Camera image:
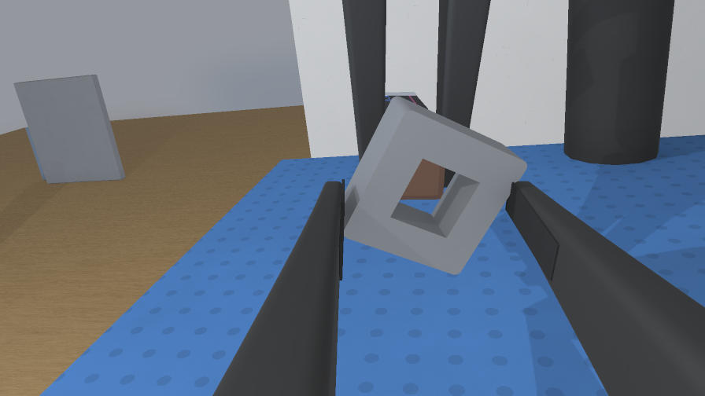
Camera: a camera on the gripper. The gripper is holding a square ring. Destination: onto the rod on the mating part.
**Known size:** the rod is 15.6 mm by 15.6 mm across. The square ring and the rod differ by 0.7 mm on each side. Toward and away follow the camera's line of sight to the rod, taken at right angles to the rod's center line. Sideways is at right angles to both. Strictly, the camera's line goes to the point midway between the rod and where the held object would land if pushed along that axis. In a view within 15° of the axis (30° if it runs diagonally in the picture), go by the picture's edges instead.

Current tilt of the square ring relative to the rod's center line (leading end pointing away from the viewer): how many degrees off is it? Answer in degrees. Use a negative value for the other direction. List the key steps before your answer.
Leading end at (420, 178)
10 mm back along its center line: (431, 194)
If it were straight, that would be at (426, 191)
The difference has a component of 4.8 px away from the viewer
At about 3.6 px/mm, that's 4.8 / 3.6 = 1.3 mm
Its rear end leans asin(1.3 / 10) = 7° that way, so its leading end points toward the viewer
Answer: -7
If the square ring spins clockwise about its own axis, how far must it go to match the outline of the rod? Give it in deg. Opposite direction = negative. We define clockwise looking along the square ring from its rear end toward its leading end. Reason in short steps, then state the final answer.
Across its leading end, its midline runs from (390, 231) to (452, 120)
Matched to the rod, that would run from (416, 235) to (424, 115)
So it's rolled about 26° clockwise
Answer: -26
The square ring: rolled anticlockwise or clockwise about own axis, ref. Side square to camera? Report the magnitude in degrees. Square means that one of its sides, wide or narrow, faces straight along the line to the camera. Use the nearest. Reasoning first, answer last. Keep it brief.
Across its leading end, its midline runs from (390, 231) to (452, 120)
Square to the camera, that would run from (367, 215) to (475, 140)
So it's rolled about 30° anticlockwise
Answer: Anticlockwise, 30 deg
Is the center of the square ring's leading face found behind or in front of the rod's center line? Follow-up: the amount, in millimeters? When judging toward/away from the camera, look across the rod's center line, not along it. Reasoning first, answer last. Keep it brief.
Leading end at (420, 178), rod at (418, 176)
Gap along the axis ≈ 3.2 mm
Pushed straight on, it lands at (418, 175)
Its miss has a component of 1.1 px toward the viewer
Scale that way ≈ 3.34 px/mm
Offset = 1.1 / 3.34 = 0.3 mm
Answer: In front, 0.3 mm
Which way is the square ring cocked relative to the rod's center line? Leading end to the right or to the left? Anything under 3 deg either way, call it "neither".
Left
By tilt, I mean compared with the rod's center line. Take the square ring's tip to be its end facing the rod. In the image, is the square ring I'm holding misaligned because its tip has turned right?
No
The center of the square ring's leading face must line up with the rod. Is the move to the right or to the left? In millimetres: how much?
Left, 0.2 mm
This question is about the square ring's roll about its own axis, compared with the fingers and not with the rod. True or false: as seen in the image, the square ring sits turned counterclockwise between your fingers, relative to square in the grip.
False
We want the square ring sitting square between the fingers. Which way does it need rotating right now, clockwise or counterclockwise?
It needs rotating counterclockwise, by 26°.
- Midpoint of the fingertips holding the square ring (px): (425, 194)
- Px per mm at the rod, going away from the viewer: 3.3
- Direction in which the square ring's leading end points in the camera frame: [-0.16, -0.43, 0.89]
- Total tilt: 9 deg
